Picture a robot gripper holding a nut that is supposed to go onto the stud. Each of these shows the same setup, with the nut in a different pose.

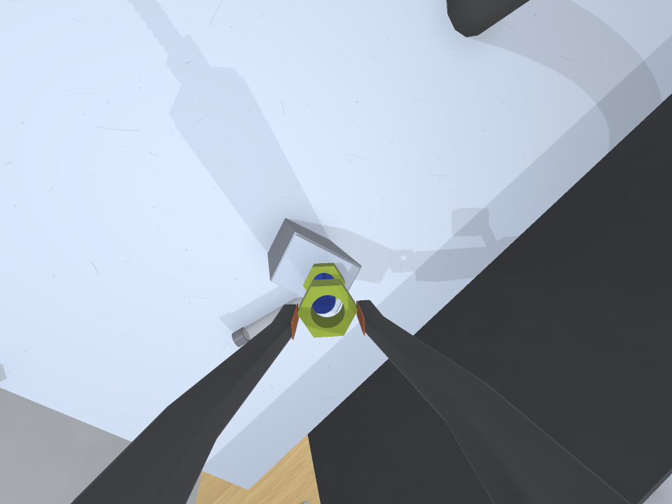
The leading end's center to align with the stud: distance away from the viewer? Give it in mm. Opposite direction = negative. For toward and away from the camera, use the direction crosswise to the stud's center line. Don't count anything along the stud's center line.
0.6
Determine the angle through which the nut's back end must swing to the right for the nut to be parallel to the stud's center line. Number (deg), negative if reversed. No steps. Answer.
-2

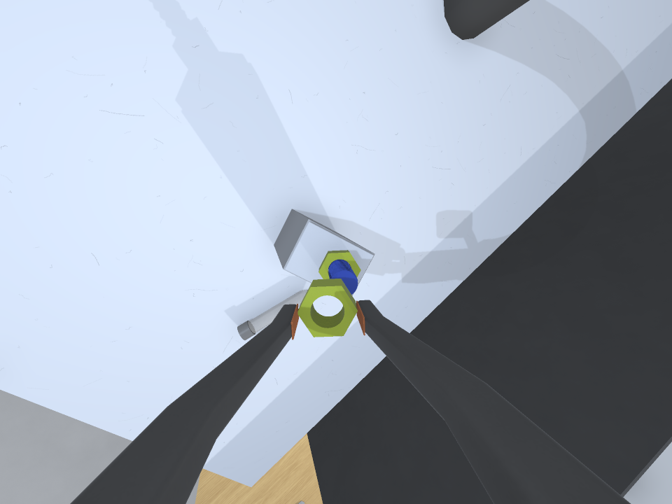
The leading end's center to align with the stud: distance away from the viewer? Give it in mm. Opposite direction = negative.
-9.3
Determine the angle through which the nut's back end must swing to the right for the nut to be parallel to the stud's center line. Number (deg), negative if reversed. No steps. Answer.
3

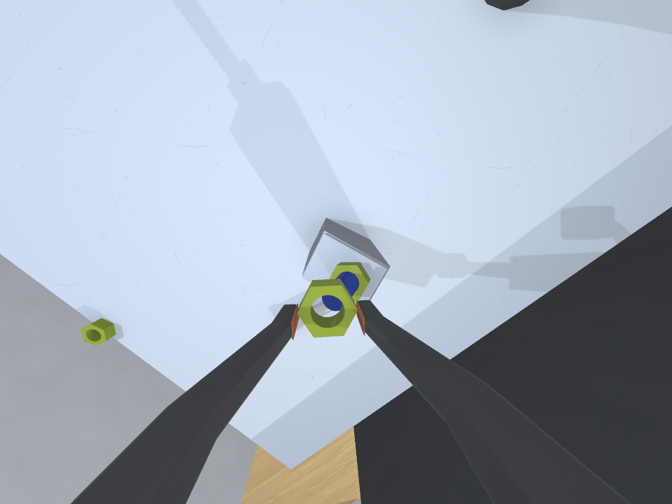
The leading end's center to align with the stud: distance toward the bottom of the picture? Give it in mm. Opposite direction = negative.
-0.6
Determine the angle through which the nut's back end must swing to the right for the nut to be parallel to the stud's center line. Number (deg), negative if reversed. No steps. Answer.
-18

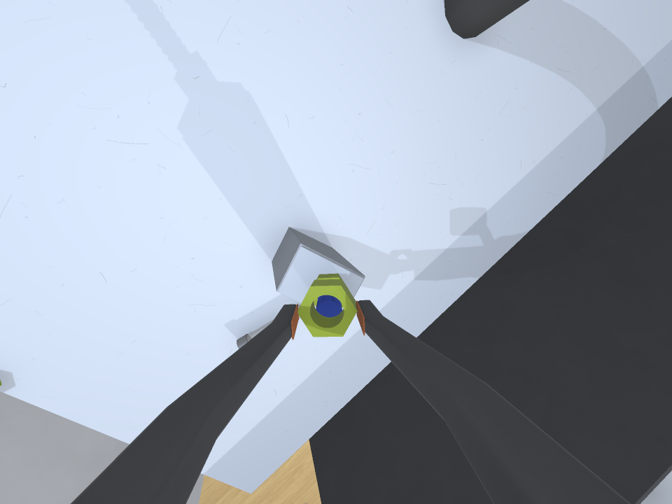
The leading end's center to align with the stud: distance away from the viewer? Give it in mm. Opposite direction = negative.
11.1
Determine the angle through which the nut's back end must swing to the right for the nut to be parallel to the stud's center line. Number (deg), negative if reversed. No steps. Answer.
4

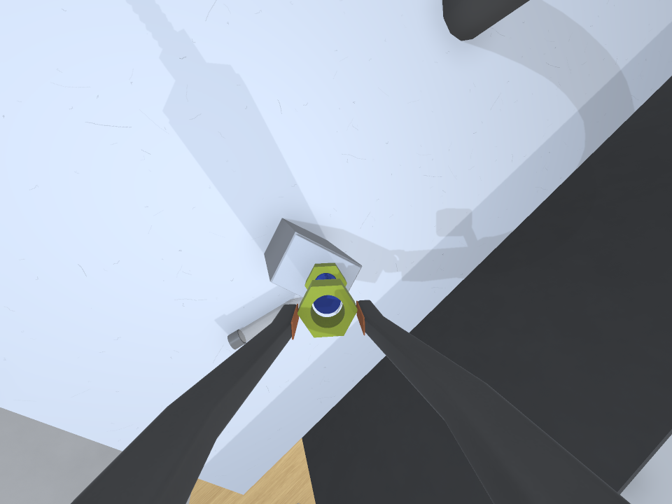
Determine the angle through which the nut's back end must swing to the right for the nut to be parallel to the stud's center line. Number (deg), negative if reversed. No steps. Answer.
0

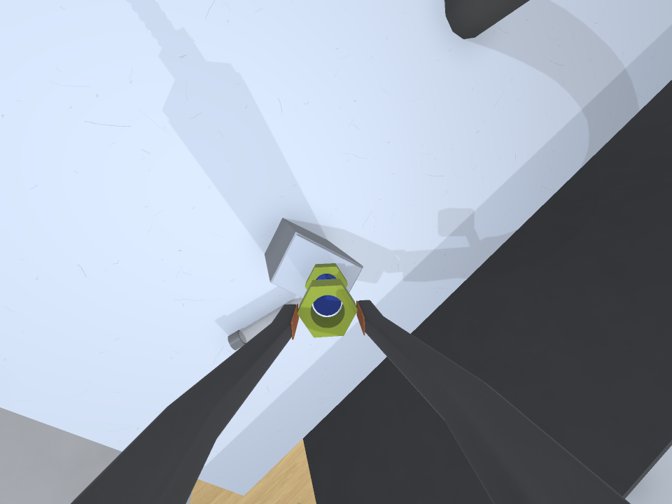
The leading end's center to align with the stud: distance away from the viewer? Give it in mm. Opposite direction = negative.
0.0
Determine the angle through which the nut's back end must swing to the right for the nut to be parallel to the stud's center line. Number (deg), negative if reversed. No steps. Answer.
0

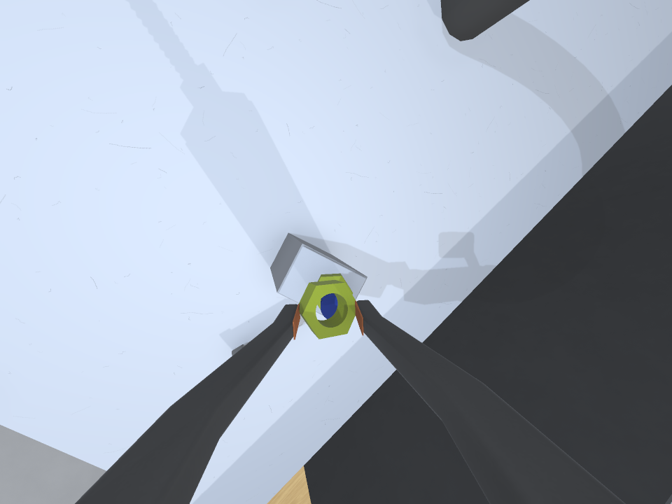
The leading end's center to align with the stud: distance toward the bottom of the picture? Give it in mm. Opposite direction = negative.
3.9
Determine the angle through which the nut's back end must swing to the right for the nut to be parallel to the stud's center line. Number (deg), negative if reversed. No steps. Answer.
-19
